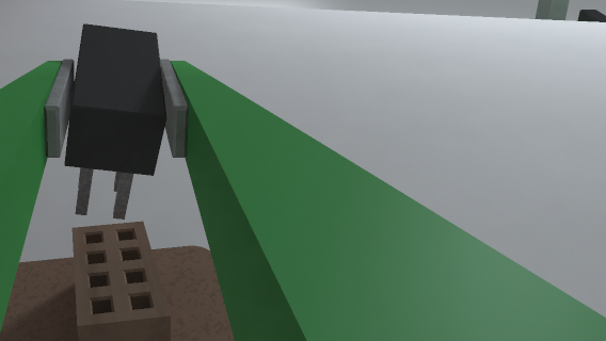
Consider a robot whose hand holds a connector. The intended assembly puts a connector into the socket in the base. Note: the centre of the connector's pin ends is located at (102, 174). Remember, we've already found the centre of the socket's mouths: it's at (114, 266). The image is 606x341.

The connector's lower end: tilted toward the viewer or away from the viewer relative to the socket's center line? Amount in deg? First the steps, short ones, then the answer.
If it were straight, the connector would be seen about 63° from end-on
It's seen about 48° from end-on
Its top leans 63 - 48 = 15° toward the viewer, so its lower end points away from the viewer
Answer: Away, 15°

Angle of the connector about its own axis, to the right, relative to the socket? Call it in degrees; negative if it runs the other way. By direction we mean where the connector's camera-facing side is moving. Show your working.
Across its lower end, its midline runs from (79, 171) to (124, 176)
Matched to the socket, that would run from (79, 173) to (124, 174)
So it's rolled about 6° to the left
Answer: -6

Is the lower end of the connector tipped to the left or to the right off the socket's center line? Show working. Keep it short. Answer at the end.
Lower end at (102, 174)
20 mm back along its center line: (113, 103)
If it were straight, that would be at (98, 91)
The difference has a component of 14.9 px to the right
At about 4.65 px/mm, that's 14.9 / 4.65 = 3.2 mm
Its top leans asin(3.2 / 20) = 9° that way, so its lower end points to the left
Answer: Left

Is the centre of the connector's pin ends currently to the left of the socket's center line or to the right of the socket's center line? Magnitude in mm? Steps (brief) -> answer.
Lower end at (102, 174), socket at (114, 266)
Gap along the axis ≈ 18.7 mm
Pushed straight in, it lands at (105, 244)
Its miss has a component of 8.2 px to the left
Scale that way ≈ 4.3 px/mm
Offset = 8.2 / 4.3 = 1.9 mm
Answer: Left, 1.9 mm

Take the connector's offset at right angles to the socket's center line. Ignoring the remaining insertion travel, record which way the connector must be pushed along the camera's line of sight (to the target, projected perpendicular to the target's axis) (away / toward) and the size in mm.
Toward, 8.5 mm

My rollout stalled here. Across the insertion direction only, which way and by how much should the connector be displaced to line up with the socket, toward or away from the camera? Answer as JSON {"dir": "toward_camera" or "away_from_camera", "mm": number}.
{"dir": "toward_camera", "mm": 8.5}

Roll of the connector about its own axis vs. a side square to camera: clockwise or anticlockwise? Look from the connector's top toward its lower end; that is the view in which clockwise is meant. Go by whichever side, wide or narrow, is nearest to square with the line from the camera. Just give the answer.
Anticlockwise
